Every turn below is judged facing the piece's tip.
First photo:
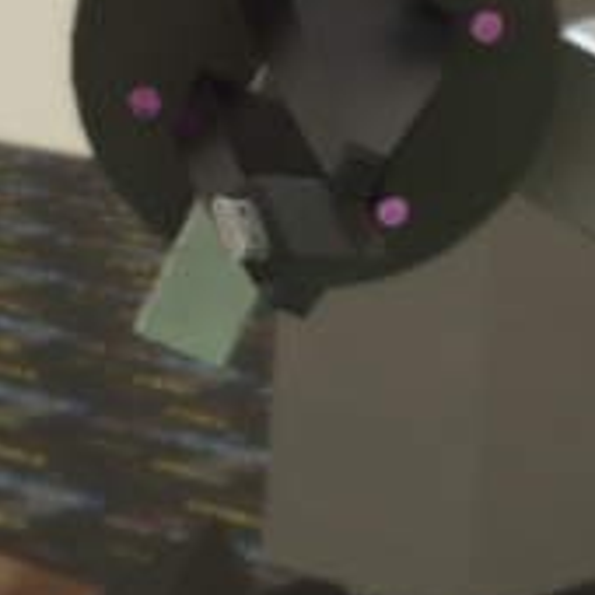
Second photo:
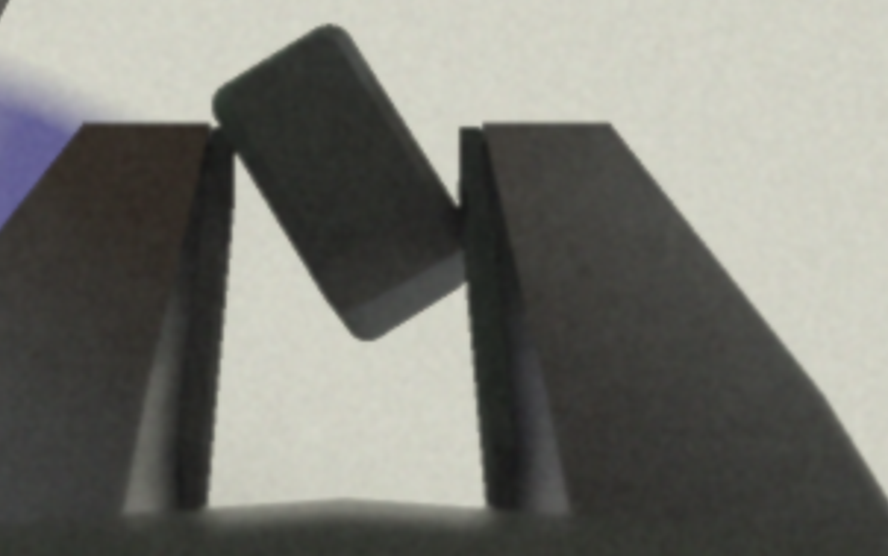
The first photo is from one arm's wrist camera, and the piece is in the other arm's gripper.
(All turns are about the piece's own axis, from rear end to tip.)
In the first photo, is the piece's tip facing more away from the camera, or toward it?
Toward
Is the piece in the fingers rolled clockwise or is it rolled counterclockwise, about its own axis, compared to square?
Clockwise
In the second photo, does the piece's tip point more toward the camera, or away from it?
Away
